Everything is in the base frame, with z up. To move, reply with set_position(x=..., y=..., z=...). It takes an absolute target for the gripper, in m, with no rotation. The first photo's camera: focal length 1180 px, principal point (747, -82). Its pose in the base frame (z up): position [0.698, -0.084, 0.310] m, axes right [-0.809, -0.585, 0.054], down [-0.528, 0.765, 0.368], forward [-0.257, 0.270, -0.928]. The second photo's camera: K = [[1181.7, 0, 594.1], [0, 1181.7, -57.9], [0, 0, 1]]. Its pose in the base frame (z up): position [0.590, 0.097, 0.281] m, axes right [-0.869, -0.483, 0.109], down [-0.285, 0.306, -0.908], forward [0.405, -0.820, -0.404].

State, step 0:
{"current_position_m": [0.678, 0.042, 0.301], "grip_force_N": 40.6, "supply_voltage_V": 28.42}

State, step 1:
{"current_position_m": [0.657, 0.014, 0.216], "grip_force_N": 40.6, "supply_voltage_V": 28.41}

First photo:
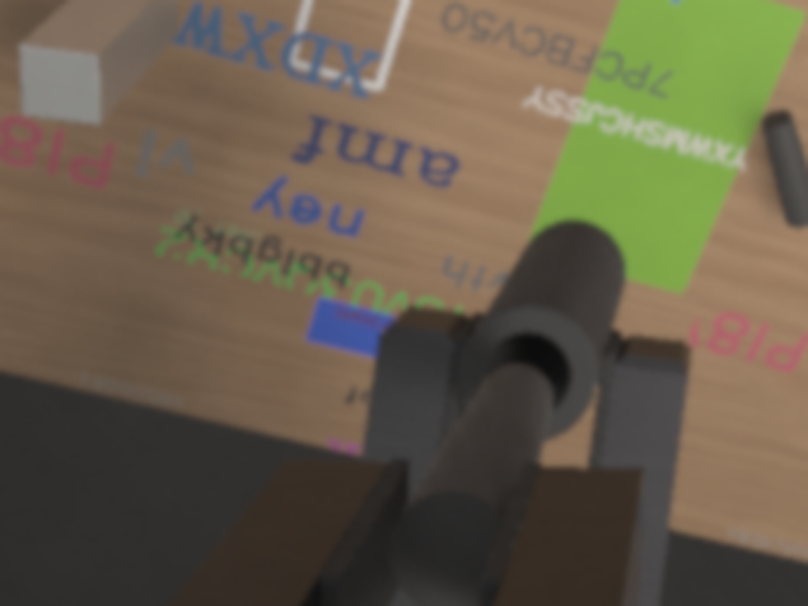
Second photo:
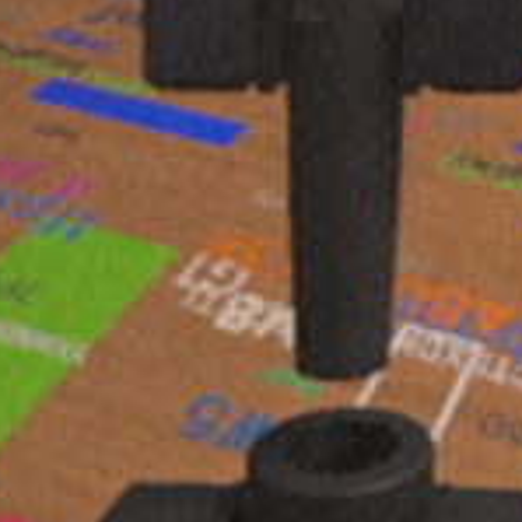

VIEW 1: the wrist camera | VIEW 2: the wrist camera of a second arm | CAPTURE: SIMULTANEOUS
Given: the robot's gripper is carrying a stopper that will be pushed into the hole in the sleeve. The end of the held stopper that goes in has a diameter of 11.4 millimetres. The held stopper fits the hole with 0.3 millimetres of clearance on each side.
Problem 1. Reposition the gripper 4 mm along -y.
set_position(x=0.657, y=0.010, z=0.216)
